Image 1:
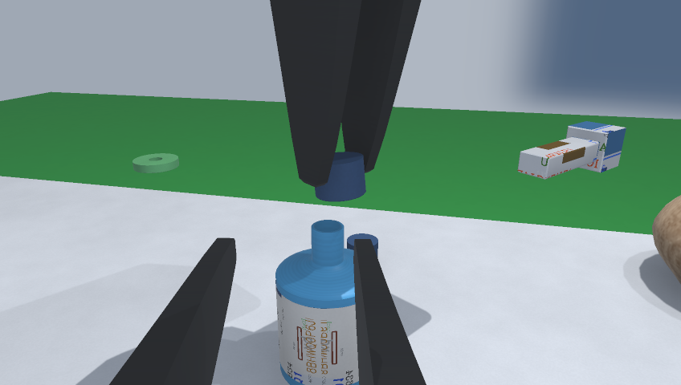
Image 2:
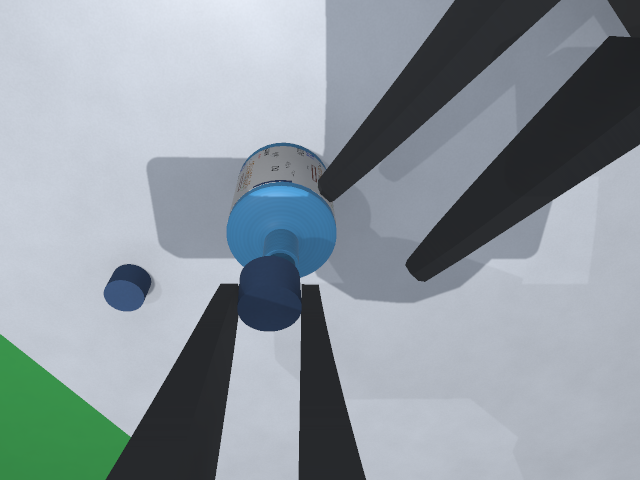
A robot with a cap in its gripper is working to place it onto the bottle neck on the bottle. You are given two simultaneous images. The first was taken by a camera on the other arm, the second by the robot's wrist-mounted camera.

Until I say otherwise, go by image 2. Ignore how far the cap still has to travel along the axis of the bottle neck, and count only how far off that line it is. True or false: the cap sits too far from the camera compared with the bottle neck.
False
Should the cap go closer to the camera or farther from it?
Farther
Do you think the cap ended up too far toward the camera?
Yes
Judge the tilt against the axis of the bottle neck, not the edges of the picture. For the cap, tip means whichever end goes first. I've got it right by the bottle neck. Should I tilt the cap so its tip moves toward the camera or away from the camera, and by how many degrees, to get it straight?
Tip away from the camera, 5°
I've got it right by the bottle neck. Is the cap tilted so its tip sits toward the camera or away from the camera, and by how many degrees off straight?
Tip toward the camera, 5°
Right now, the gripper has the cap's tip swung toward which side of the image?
Left
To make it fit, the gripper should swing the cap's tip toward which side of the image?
Right
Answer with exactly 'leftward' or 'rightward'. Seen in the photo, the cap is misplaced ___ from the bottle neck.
leftward
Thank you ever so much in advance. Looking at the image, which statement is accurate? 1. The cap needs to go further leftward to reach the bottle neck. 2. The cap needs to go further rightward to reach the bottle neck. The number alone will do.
2
